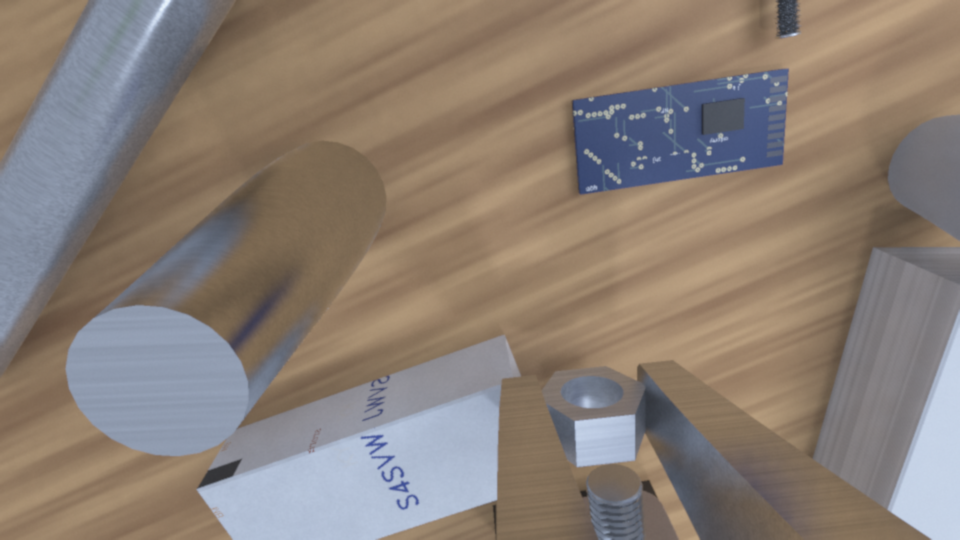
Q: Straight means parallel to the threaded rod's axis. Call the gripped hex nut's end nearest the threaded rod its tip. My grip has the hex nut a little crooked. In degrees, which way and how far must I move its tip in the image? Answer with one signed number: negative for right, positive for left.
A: -3°
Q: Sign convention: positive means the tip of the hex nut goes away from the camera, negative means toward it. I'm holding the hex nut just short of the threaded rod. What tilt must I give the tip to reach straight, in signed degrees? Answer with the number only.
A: 4
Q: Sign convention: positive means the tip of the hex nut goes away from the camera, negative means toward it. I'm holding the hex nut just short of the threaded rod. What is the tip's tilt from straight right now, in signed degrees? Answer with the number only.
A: -4
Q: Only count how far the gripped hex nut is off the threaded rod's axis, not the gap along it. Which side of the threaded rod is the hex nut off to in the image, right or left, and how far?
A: Left, 3 mm
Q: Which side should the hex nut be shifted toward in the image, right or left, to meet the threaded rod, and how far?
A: Right, 3 mm
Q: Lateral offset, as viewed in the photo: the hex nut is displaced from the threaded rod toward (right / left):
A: Left
